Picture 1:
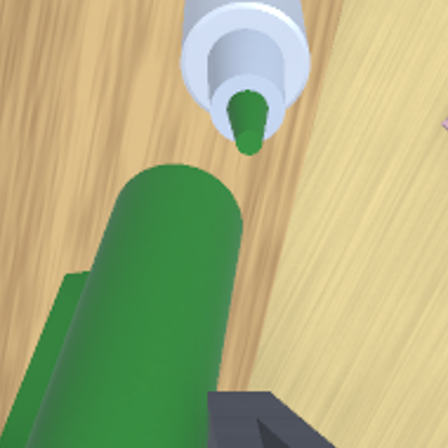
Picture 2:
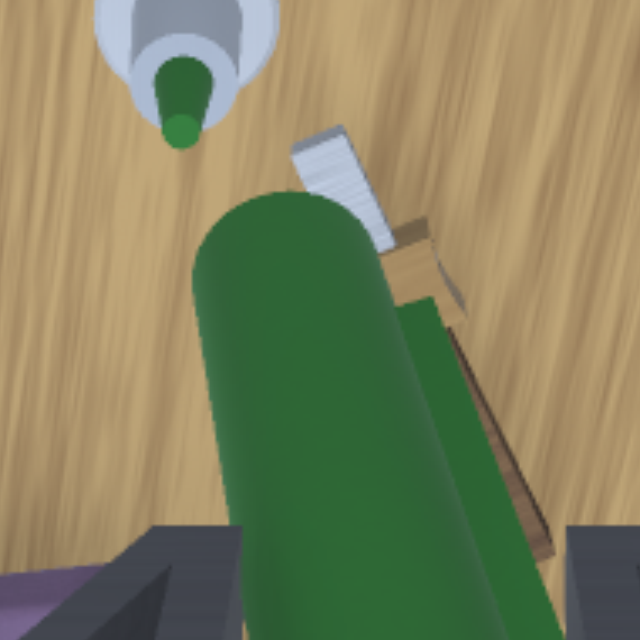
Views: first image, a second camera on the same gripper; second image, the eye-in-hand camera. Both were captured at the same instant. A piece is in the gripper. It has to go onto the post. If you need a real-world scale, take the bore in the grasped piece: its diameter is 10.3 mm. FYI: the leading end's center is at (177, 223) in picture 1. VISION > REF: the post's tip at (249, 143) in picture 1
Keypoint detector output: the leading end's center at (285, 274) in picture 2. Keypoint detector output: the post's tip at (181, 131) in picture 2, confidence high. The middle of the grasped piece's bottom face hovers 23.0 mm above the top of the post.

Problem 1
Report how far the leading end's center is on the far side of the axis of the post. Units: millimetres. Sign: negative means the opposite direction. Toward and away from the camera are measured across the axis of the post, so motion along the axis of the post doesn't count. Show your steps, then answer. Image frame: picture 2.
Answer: Picture 2: leading end at (285, 274), post at (181, 131)
Picture 1: leading end at (177, 223), post at (249, 143)
Let g be the gap along the axis, d the offset away from picture 2's camera, and s the offset to the right in picture 2
s ≈ 7.4 mm
In picture 2 it looks 9.3 mm out along the axis: 0.38 g + 0.92 d - 0.05 s = 9.3
In picture 1 it looks 7.4 mm out along the axis: 0.39 g - 0.92 d - 0.1 s = 7.4
Solving: g = 23.1 mm, d = 1.0 mm
=> 1.0
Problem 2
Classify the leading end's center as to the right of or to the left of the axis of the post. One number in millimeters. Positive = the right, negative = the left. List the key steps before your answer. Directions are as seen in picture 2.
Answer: Leading end at (285, 274), post at (181, 131)
Gap along the axis ≈ 23.0 mm
Pushed straight on, it lands at (277, 142)
Its miss has a component of 96.3 px to the right
Scale that way ≈ 13.04 px/mm
Offset = 96.3 / 13.04 = 7.4 mm
=> 7.4
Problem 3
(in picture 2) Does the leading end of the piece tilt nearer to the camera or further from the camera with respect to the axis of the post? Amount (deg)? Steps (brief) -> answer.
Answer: Leading end at (285, 274)
30 mm back along its center line: (347, 522)
If it were straight, that would be at (299, 522)
The difference has a component of 2.6 px further from the camera
At about 15.9 px/mm, that's 2.6 / 15.9 = 0.2 mm
Its back end leans asin(0.2 / 30) = 0° that way
=> 0°
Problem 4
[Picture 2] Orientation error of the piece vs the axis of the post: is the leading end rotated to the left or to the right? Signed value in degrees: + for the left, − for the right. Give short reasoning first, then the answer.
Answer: Leading end at (285, 274)
30 mm back along its center line: (347, 522)
If it were straight, that would be at (299, 522)
The difference has a component of 48.2 px to the right
At about 18.49 px/mm, that's 48.2 / 18.49 = 2.6 mm
Its back end leans asin(2.6 / 30) = 5° that way, so its leading end points to the left
=> 5
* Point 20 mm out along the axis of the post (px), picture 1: (253, 222)
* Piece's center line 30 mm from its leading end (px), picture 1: (133, 388)
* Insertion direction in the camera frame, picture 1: [0.08, -0.34, 0.94]
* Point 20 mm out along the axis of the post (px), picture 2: (175, 244)
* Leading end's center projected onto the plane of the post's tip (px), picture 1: (182, 132)
